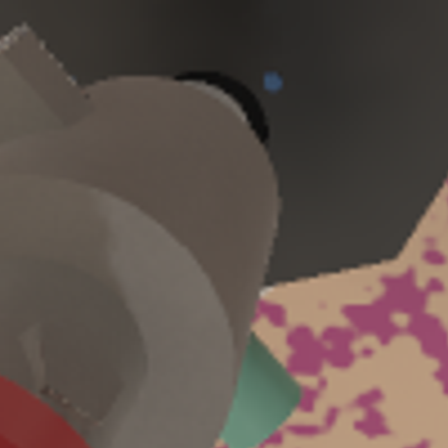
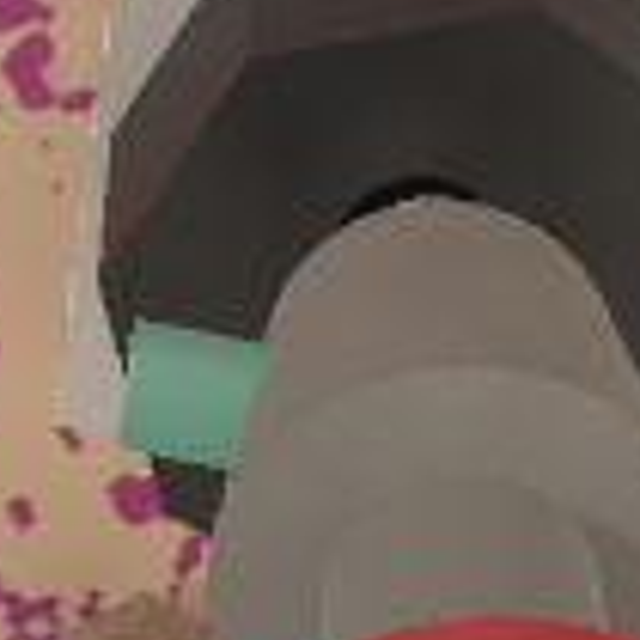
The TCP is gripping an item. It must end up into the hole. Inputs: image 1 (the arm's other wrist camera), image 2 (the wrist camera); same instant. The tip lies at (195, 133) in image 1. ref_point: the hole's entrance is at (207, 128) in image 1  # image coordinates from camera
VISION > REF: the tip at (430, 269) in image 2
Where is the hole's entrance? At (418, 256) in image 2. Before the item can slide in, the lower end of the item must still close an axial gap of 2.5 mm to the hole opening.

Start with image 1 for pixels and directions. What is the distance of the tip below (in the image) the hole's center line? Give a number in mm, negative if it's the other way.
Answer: -0.4

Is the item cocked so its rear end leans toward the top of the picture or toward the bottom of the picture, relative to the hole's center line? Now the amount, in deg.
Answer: 2 deg down

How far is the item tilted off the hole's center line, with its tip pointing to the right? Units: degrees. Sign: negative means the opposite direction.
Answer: 0
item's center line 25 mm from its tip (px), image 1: (124, 234)
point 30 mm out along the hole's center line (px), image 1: (123, 240)
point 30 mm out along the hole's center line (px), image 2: (444, 453)
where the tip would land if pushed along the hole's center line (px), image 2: (428, 255)
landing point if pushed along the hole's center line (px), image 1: (201, 125)
